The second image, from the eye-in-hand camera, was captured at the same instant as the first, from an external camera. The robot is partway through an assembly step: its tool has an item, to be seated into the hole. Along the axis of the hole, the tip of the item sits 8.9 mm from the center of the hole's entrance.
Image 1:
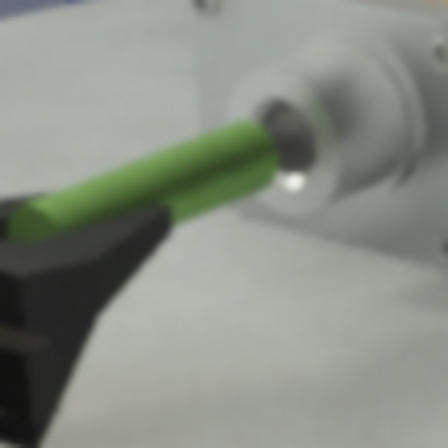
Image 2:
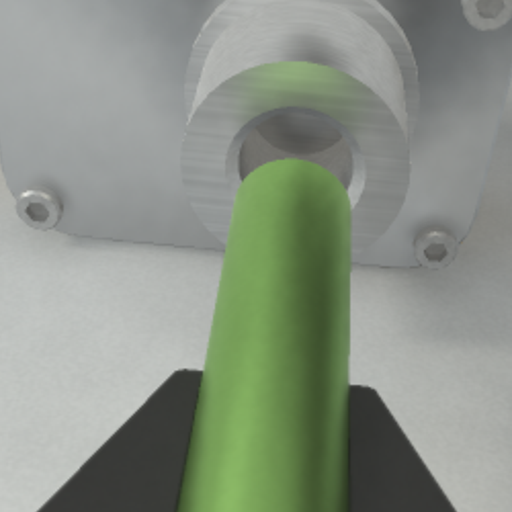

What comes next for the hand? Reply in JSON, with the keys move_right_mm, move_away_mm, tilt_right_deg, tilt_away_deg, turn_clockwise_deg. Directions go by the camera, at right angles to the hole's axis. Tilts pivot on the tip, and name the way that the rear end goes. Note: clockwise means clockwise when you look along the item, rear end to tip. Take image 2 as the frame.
{"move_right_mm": -0.1, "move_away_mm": 0.0, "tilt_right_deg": 0, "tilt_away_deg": 0, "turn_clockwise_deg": 0}
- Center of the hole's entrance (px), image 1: (282, 142)
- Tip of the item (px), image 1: (250, 155)
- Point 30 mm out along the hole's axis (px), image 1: (169, 187)
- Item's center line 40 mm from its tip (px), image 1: (94, 218)
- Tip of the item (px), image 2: (292, 212)
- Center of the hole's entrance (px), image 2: (295, 173)
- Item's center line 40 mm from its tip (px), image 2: (267, 468)
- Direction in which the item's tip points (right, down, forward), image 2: [0.03, -0.69, 0.72]
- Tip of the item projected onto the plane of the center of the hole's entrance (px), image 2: (296, 173)
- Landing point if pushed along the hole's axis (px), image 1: (283, 142)
